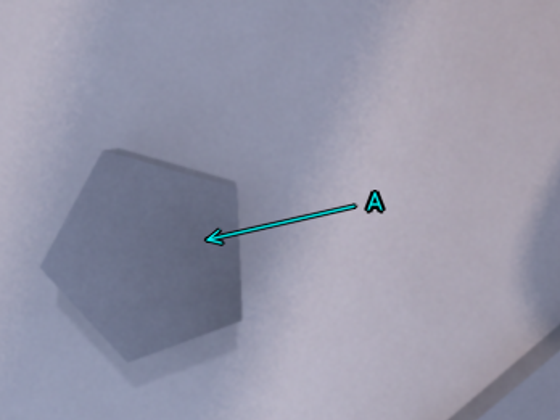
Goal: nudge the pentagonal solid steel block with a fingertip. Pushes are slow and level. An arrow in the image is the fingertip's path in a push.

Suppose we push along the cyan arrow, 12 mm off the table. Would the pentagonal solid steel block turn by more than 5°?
No.
